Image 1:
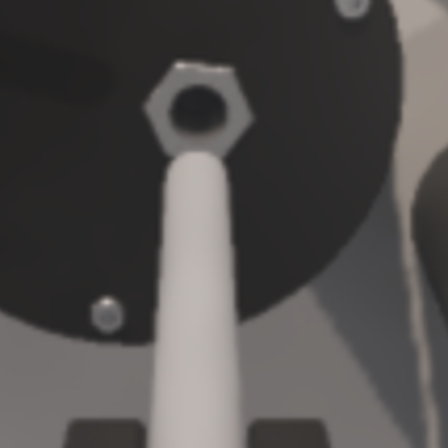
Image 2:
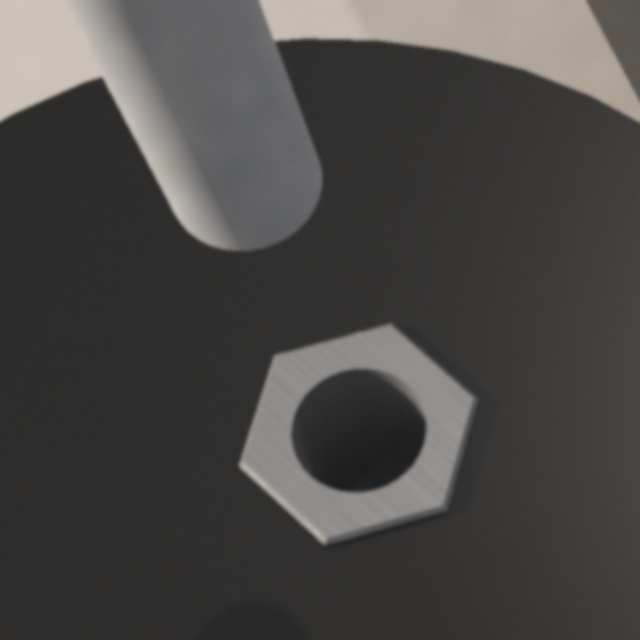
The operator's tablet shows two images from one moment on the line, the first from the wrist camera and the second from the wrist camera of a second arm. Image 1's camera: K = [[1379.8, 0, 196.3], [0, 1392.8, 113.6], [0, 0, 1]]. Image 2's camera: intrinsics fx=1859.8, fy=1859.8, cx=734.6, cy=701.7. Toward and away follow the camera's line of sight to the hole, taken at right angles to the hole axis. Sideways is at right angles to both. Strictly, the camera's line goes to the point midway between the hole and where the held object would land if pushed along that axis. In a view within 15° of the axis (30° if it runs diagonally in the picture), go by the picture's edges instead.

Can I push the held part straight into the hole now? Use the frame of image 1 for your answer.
Yes. It's lined up and straight, so guide it straight in.
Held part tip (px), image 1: [196, 180]
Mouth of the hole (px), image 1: [198, 113]
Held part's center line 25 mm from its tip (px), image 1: [196, 231]
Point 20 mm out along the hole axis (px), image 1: [198, 142]
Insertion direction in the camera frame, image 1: [0.00, -0.27, 0.96]
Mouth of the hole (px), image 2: [358, 430]
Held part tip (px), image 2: [245, 182]
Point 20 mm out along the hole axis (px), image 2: [314, 329]
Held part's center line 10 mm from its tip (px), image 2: [208, 99]
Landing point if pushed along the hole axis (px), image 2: [358, 433]
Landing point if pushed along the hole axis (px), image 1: [196, 113]
